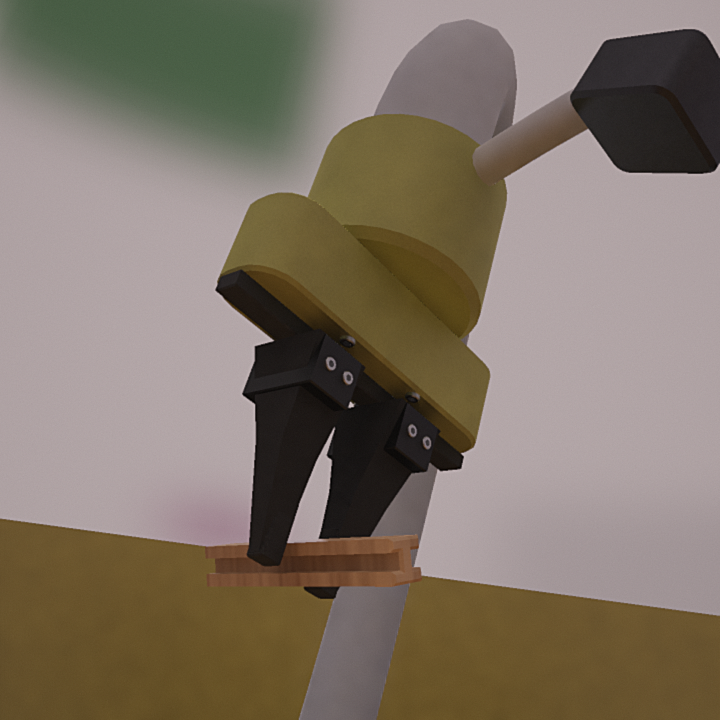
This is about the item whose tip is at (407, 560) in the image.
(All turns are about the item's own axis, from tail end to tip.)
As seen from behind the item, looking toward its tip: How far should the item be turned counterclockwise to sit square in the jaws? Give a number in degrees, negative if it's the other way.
29

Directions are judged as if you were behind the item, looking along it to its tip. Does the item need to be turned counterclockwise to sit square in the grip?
Yes
